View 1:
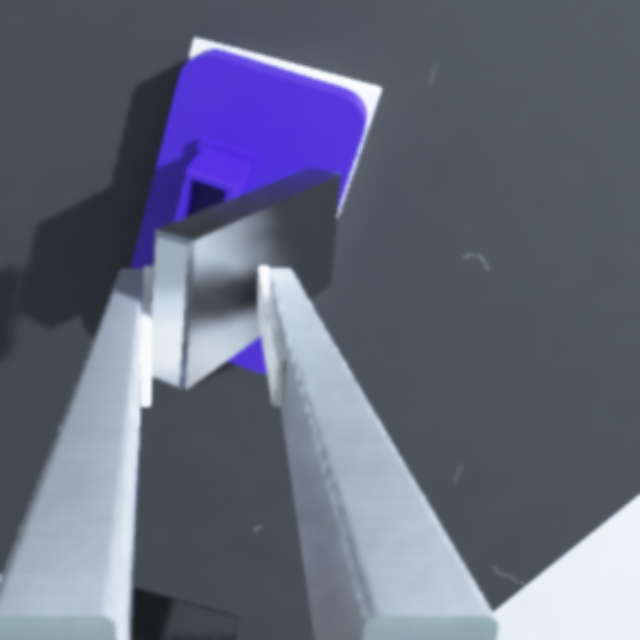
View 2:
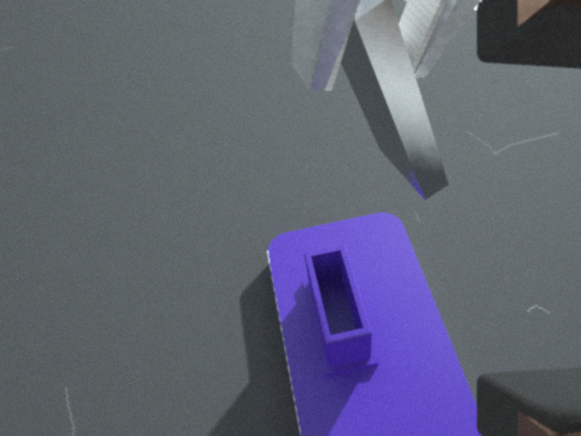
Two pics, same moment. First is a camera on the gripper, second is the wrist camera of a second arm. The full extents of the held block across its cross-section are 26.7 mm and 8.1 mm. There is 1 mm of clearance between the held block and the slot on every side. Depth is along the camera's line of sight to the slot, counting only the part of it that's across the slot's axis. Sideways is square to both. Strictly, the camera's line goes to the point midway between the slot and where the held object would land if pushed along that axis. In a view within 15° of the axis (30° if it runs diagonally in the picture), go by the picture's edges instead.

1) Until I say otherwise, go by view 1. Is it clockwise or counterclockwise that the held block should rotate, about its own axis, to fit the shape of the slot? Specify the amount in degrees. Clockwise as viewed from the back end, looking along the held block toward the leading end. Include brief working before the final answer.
Across its leading end, its midline runs from (316, 276) to (326, 173)
Matched to the slot, that would run from (305, 271) to (337, 176)
So it's rolled about 13° counterclockwise
So: Clockwise, 13°

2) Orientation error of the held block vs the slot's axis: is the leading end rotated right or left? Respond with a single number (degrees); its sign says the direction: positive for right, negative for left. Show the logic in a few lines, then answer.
Leading end at (321, 225)
50 mm back along its center line: (211, 286)
If it were straight, that would be at (289, 331)
The difference has a component of 89.3 px left
At about 5.62 px/mm, that's 89.3 / 5.62 = 15.9 mm
Its back end leans asin(15.9 / 50) = 19° that way, so its leading end points right
So: 19

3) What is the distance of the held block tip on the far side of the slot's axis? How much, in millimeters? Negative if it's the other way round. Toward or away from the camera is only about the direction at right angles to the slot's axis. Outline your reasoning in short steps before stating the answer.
View 1: leading end at (321, 225), slot at (196, 231)
View 2: leading end at (412, 167), slot at (335, 290)
Let g be the gap along the axis, d the offset away from view 1's camera, and s the offset to the right in view 1
s ≈ 27.4 mm
In view 1 it looks -17.2 mm out along the axis: 0.46 g + 0.88 d - 0.11 s = -17.2
In view 2 it looks 35.8 mm out along the axis: 0.48 g - 0.88 d + 0.02 s = 35.8
Solving: g = 22.4 mm, d = -27.8 mm
So: -27.8

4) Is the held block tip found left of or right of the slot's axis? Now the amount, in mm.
Right, 27.4 mm
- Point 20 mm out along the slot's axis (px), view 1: (176, 262)
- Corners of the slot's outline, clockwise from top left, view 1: (191, 178), (227, 190), (200, 282), (166, 269)
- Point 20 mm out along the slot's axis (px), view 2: (333, 256)
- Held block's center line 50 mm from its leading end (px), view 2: (362, 38)
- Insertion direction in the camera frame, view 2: [0.11, 0.60, 0.79]
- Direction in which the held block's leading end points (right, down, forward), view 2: [0.42, 0.53, 0.74]
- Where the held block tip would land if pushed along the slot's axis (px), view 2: (407, 212)
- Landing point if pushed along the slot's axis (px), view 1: (331, 191)

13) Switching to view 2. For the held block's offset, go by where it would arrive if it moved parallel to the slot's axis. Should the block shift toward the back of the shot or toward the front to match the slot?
Toward the front

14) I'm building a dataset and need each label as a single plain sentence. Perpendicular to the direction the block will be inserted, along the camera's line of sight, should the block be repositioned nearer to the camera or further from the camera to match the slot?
It should be repositioned nearer to the camera.

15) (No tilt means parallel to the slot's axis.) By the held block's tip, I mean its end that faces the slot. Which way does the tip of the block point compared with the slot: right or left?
Right
